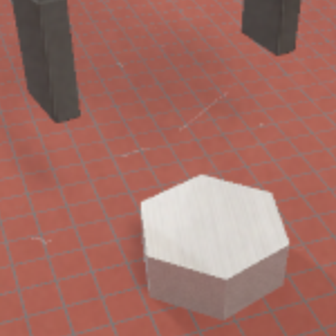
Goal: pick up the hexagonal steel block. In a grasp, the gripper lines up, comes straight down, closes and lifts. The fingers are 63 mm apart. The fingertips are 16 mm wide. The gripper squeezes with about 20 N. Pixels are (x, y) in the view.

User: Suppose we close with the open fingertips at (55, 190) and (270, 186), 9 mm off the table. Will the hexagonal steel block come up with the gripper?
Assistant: No.
